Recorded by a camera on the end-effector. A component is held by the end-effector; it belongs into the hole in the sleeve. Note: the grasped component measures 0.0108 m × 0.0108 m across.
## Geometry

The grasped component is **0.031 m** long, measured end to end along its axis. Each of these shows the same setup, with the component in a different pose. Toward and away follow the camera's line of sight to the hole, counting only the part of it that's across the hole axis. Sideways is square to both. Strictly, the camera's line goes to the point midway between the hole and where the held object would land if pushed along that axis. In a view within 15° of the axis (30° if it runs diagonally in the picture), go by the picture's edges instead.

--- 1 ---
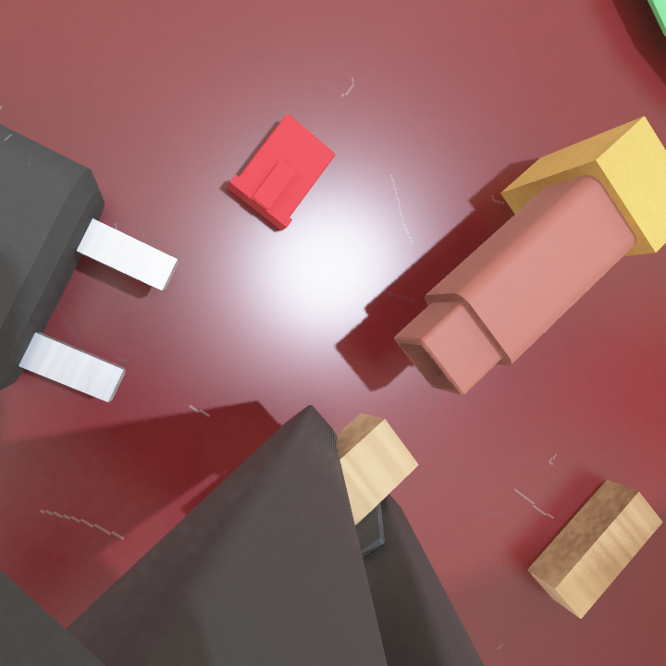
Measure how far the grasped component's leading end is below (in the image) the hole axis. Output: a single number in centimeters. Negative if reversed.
0.50
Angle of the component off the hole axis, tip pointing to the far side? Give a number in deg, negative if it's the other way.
6
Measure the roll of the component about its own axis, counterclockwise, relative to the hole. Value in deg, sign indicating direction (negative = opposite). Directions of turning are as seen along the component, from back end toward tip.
0
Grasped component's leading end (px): [388, 437]
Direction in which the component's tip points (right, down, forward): [0.74, -0.61, 0.29]

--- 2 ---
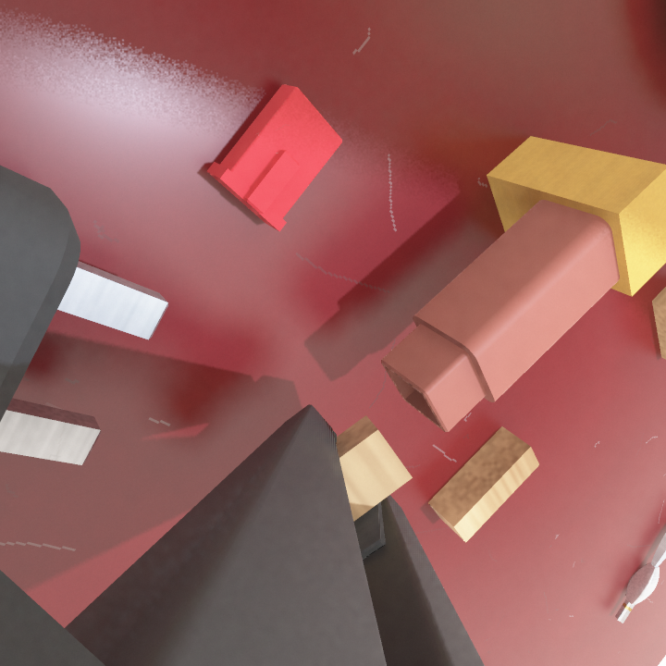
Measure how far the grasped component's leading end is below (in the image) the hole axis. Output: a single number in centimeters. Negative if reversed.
0.33
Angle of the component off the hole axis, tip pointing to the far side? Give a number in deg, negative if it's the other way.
-5
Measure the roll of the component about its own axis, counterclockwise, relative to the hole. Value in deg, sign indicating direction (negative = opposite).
31
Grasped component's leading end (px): [388, 445]
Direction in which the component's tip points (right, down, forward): [0.81, -0.58, 0.06]

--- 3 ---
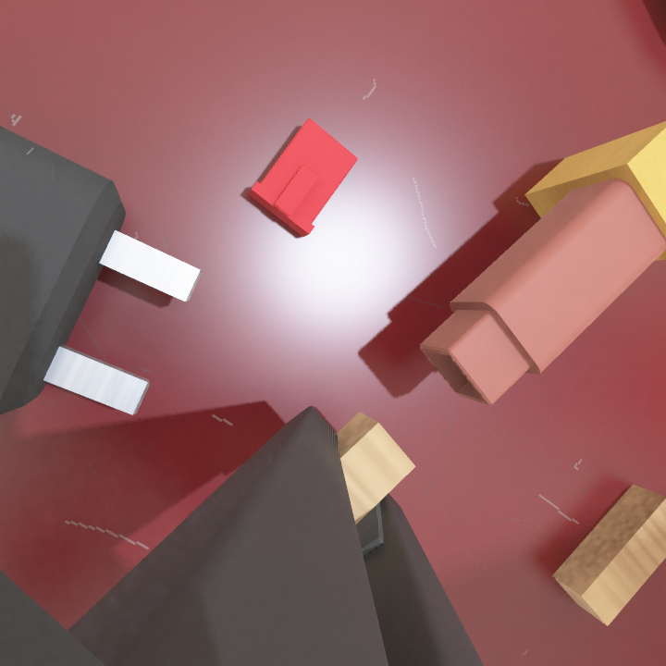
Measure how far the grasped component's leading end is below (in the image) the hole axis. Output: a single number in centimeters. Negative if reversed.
0.00
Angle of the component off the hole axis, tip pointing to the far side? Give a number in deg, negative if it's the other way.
0
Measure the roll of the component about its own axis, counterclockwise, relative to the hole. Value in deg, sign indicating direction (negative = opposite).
0
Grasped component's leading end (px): [386, 438]
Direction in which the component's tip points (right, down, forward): [0.73, -0.66, 0.17]

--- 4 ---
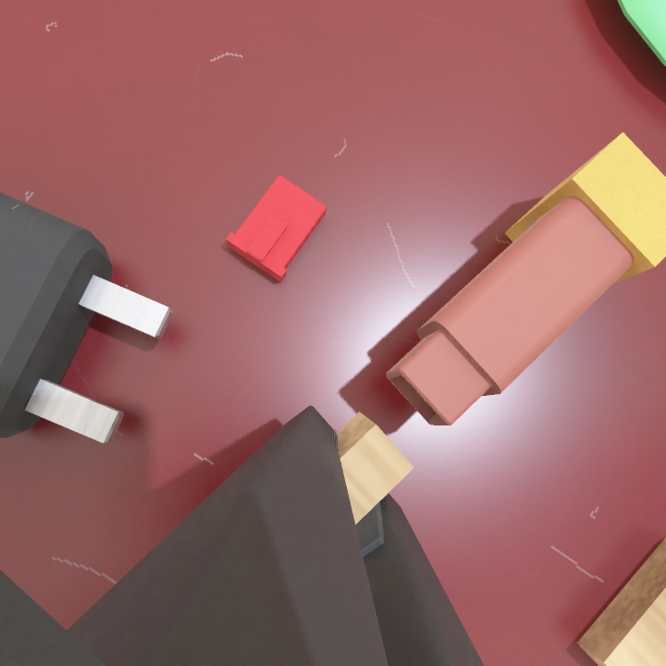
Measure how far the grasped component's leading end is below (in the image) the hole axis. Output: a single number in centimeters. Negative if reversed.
0.15
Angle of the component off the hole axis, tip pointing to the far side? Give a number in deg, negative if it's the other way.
-3
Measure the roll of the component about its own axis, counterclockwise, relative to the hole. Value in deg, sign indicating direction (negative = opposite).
-14
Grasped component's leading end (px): [385, 438]
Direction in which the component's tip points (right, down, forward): [0.73, -0.67, 0.12]

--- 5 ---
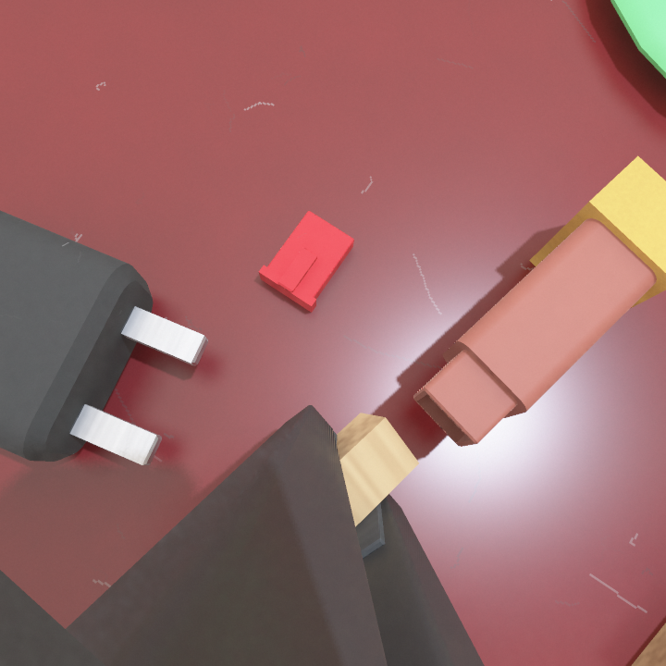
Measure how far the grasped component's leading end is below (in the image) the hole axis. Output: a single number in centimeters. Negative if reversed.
-0.45
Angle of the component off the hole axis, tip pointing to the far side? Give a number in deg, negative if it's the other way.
9
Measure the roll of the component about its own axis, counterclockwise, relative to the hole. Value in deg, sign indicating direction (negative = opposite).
-20
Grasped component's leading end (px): [388, 437]
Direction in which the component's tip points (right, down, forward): [0.73, -0.61, 0.32]

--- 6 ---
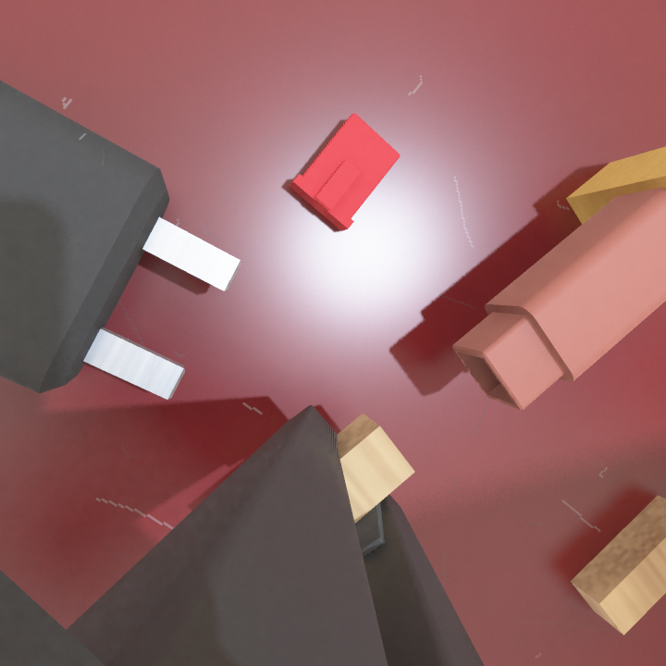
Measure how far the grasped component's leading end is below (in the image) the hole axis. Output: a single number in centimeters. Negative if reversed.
-0.25
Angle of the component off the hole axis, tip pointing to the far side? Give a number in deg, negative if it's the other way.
0
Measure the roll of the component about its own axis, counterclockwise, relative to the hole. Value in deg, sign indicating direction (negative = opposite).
0
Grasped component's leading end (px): [388, 441]
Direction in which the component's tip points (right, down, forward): [0.77, -0.62, 0.13]
